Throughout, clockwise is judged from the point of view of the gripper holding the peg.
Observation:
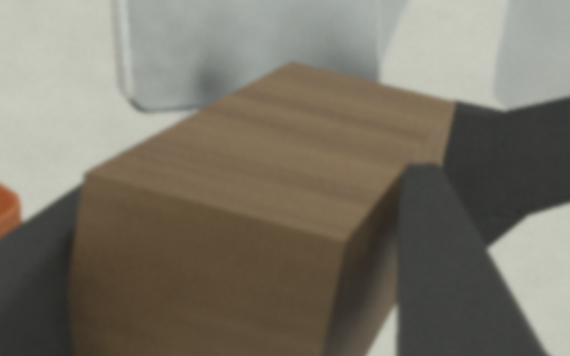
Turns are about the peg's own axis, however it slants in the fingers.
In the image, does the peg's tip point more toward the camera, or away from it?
Away

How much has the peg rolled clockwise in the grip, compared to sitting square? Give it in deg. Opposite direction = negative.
+14.3

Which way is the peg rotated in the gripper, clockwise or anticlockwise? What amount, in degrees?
Clockwise, 14.3°
